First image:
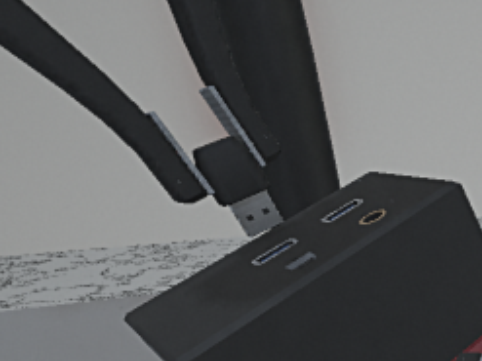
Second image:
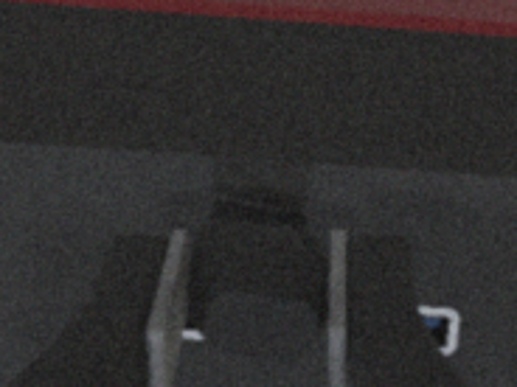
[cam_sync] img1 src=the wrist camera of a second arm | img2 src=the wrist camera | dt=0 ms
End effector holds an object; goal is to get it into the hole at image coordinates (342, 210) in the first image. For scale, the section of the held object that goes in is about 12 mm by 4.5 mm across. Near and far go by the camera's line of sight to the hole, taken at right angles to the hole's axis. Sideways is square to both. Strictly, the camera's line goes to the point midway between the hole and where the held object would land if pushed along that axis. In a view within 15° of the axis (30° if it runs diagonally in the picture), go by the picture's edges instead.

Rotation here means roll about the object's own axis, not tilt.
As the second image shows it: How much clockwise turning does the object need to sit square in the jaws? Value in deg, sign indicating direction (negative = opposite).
-12
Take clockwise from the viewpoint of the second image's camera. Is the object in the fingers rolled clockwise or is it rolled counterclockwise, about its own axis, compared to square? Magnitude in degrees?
Clockwise, 12°
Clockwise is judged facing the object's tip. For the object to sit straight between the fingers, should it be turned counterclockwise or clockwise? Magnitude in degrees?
Clockwise, 12°
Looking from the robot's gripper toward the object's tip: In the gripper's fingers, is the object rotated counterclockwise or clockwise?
Clockwise
